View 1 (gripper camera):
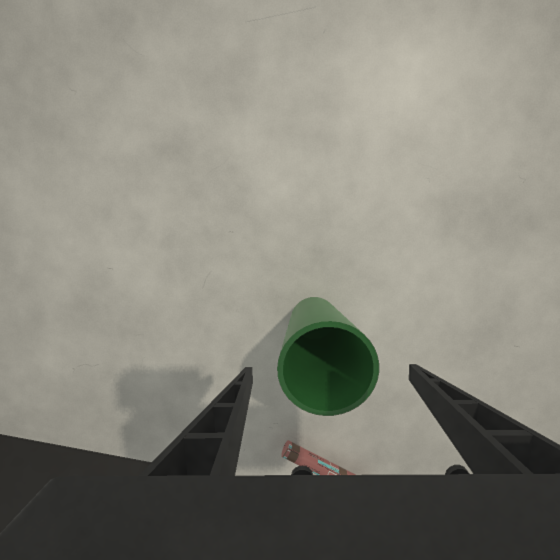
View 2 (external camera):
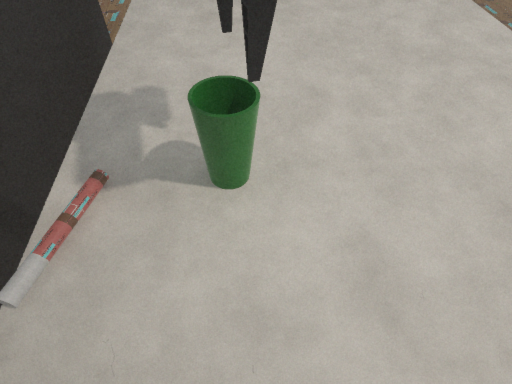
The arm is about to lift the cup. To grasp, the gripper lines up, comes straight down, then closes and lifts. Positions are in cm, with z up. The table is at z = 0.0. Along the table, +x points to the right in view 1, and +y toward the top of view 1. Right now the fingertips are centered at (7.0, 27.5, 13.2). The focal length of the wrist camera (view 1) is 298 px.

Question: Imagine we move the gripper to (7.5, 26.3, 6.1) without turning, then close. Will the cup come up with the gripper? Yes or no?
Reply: Yes

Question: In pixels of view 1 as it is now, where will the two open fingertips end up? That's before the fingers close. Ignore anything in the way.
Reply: (270, 341) and (374, 339)

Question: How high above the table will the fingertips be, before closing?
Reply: 6.1 cm
